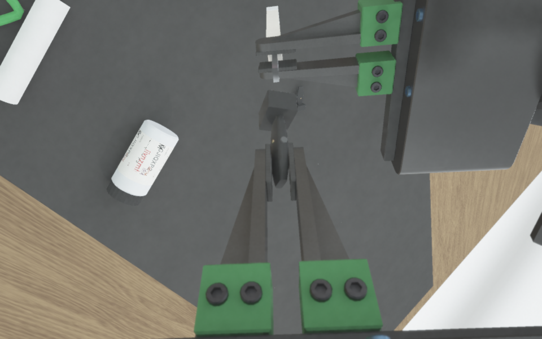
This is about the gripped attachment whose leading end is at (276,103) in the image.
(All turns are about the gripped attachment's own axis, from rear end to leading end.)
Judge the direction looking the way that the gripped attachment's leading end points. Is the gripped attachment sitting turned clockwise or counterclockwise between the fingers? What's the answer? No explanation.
Clockwise
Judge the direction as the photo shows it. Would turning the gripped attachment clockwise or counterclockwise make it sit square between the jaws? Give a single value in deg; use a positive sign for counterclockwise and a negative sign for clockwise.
+18
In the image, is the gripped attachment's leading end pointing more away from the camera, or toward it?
Away
